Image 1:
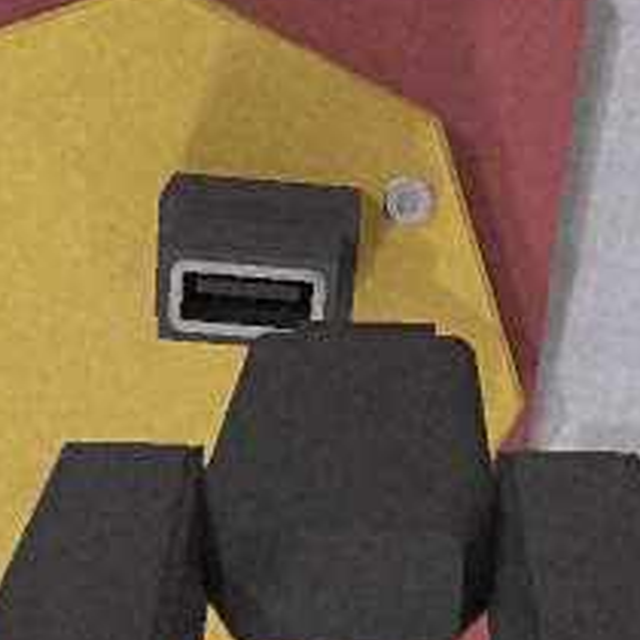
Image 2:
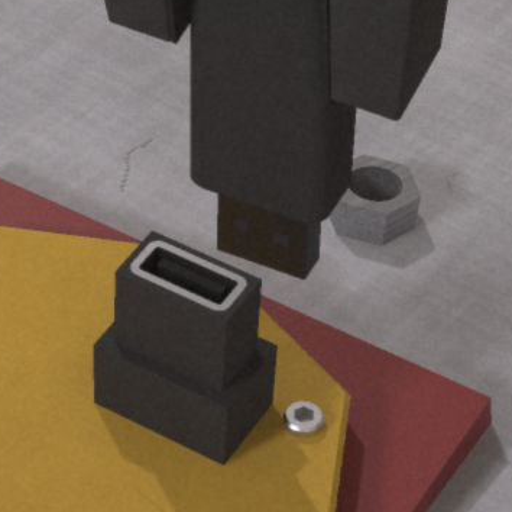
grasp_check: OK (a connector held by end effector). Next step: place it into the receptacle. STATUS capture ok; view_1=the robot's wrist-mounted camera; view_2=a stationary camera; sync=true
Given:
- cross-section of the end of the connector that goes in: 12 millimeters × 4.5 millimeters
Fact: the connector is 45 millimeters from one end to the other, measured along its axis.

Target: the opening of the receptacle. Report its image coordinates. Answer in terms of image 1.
(246, 301)

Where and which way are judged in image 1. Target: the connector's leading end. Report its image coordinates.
(365, 345)

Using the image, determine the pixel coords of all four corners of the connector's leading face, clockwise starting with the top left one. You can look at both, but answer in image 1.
(297, 318), (435, 322), (434, 371), (296, 367)

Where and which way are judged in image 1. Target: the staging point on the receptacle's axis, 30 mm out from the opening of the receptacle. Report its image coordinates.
(215, 417)

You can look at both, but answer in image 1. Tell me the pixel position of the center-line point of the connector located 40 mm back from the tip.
(345, 551)

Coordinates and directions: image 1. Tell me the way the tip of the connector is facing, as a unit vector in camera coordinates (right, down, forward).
[0.07, -0.30, 0.95]

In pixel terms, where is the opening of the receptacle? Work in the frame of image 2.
(188, 275)

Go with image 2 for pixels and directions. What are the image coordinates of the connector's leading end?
(267, 254)

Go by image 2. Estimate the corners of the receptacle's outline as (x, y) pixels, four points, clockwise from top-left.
(157, 245), (239, 282), (220, 306), (137, 268)

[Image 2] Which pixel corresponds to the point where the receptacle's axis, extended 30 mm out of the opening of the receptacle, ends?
(195, 96)

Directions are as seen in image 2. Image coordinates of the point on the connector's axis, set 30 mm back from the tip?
(274, 62)

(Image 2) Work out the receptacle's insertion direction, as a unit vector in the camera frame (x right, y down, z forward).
[0.00, 0.69, 0.72]

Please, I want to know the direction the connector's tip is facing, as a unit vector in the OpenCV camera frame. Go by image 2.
[0.02, 0.71, 0.71]

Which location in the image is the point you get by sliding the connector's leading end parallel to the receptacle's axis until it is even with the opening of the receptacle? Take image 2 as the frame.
(263, 310)

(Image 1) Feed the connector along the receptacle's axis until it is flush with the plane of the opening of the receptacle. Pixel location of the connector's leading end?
(365, 312)

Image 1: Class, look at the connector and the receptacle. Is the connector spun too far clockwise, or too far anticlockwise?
anticlockwise

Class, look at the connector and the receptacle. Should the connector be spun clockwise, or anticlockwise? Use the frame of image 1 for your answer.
clockwise

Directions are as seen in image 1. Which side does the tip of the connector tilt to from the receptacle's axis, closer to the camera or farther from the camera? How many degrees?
0 degrees

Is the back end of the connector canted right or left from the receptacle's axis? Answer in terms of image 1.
left

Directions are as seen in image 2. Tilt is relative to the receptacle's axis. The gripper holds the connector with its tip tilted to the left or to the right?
The tip is tilted to the right.

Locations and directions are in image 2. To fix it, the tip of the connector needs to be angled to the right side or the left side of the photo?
It needs to be angled to the left side.
